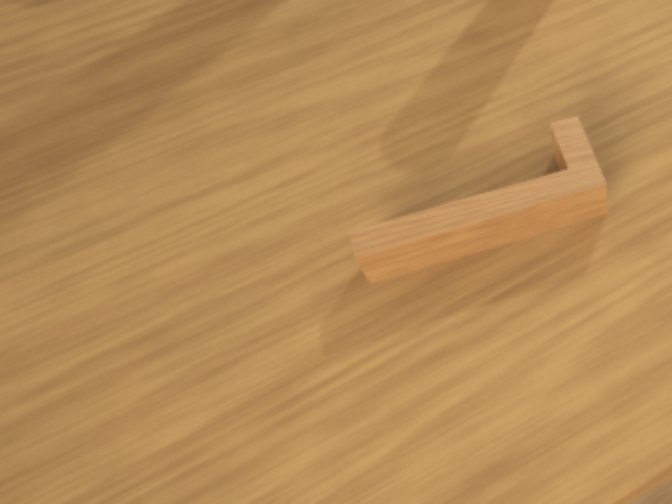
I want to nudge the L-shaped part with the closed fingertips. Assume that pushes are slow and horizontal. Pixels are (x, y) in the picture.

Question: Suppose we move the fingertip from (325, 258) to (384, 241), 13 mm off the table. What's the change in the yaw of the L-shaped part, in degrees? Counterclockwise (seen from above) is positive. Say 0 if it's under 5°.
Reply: 0
